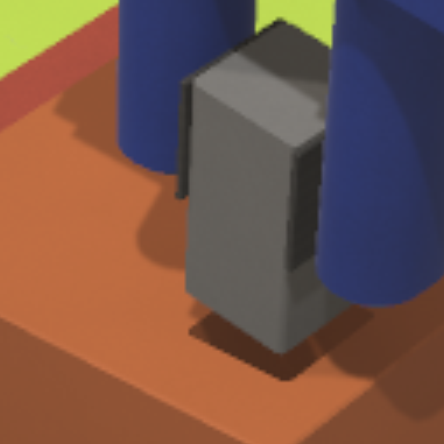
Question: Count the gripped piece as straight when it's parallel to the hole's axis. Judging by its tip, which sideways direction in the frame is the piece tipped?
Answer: Left
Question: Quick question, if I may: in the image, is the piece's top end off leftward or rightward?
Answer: It is off 6.0° rightward.
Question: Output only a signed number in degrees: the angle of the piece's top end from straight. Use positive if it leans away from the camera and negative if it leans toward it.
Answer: -6.0
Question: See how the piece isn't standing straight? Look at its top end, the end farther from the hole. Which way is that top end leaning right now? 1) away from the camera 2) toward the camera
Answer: 2
